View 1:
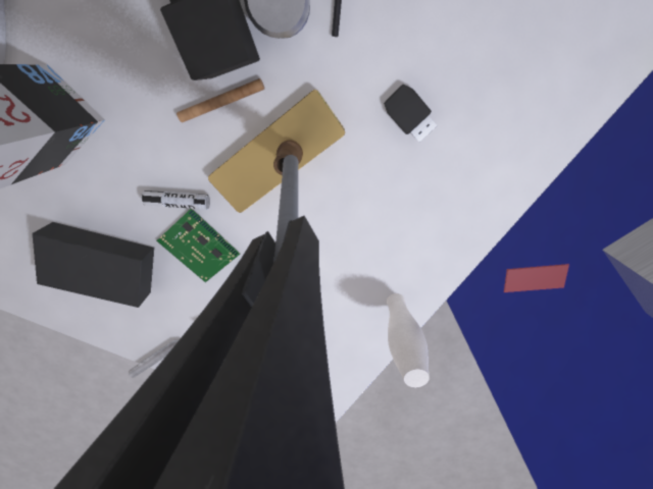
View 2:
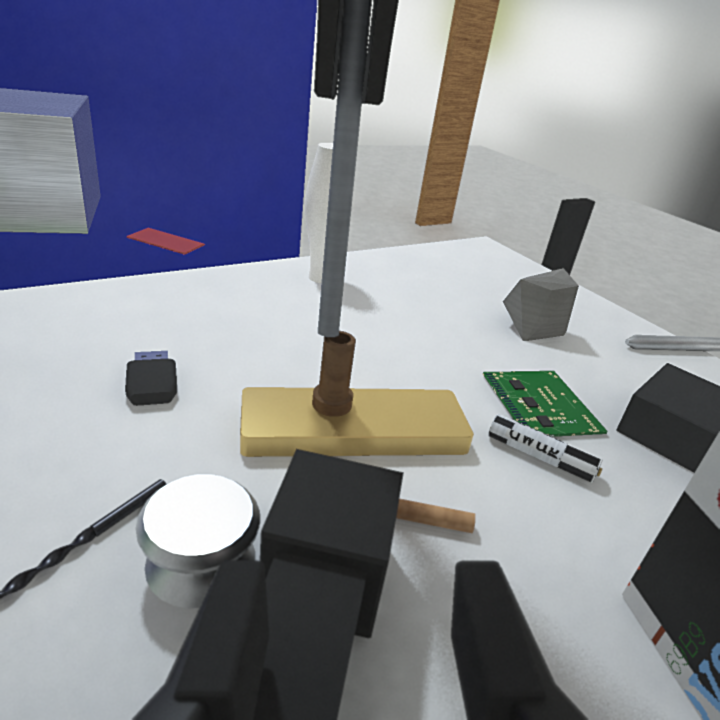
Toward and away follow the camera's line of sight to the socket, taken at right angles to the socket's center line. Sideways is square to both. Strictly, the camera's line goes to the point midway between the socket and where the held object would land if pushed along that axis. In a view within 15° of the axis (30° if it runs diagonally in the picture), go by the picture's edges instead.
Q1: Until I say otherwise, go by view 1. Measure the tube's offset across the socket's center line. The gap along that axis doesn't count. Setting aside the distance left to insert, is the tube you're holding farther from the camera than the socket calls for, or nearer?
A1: Nearer
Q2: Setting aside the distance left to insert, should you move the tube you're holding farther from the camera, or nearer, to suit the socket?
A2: Farther
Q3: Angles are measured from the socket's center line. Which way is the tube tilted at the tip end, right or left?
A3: Left
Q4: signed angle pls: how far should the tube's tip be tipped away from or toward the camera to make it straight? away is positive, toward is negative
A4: +4.2°
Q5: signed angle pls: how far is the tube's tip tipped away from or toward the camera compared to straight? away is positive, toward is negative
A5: -4.2°
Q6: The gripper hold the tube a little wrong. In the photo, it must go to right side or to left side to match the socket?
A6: Left side
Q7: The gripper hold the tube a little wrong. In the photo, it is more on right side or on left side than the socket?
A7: Right side
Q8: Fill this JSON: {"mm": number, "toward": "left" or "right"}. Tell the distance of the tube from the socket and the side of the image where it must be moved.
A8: {"mm": 2.5, "toward": "left"}
